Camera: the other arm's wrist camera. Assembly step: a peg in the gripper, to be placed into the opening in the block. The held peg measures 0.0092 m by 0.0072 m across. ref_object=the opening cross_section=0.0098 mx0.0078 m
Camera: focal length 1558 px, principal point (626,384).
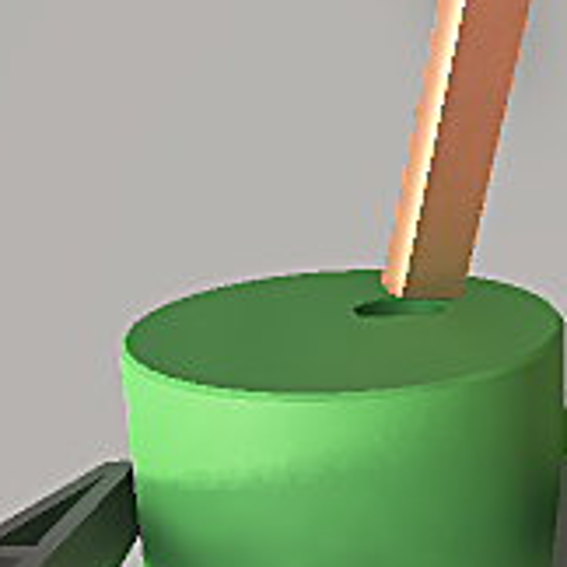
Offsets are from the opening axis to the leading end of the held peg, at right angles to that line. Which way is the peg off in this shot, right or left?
It's off to the right.
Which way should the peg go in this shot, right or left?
It should go left.
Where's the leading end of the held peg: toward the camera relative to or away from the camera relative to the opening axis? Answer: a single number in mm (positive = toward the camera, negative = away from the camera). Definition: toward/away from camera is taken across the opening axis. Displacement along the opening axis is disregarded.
-1.3
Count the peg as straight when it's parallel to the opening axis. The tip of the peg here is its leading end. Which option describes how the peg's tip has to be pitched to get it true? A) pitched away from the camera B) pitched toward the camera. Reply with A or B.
B
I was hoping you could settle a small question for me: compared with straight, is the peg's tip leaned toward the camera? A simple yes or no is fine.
No
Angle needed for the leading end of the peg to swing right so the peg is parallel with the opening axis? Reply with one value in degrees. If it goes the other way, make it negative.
13
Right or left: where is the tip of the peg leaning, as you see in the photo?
left
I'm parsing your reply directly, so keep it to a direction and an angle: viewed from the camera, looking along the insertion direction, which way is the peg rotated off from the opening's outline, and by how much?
counterclockwise 25°
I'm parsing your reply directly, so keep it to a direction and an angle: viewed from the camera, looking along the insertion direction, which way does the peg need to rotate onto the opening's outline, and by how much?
clockwise 25°
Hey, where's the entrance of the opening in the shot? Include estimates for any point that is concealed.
(399,308)
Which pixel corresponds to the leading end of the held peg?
(421,288)
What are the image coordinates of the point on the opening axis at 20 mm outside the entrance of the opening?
(390,130)
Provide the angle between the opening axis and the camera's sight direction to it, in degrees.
74
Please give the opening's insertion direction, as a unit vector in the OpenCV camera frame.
[0.00, 0.95, 0.32]
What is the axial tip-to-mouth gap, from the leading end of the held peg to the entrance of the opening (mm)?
1.8
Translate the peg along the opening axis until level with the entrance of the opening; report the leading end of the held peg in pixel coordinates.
(422,303)
